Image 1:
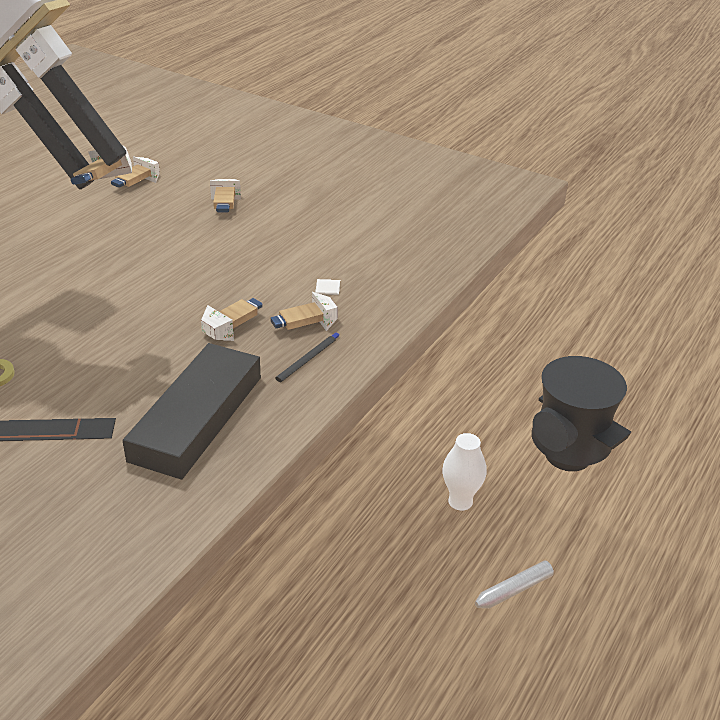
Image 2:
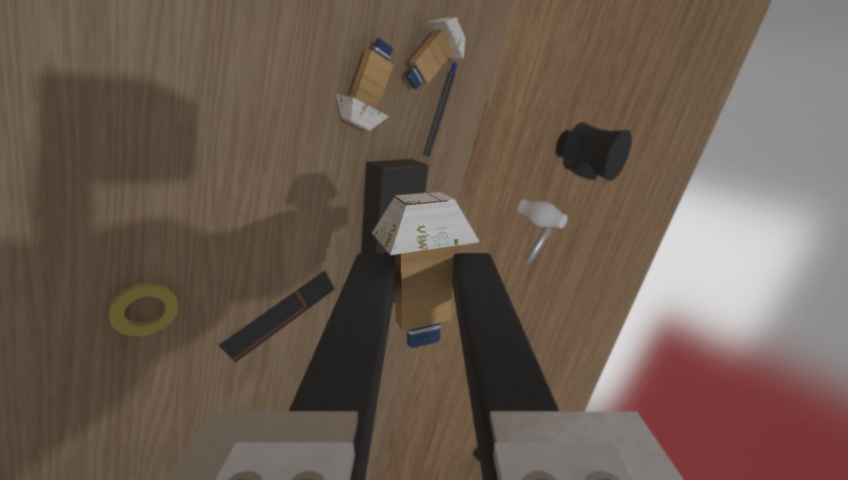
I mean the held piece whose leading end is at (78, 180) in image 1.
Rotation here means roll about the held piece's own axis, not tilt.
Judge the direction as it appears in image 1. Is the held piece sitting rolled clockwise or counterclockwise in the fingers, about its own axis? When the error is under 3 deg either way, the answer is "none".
Clockwise
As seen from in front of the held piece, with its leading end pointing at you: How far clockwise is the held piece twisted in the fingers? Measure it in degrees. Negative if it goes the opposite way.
22
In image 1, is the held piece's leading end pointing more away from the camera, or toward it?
Toward
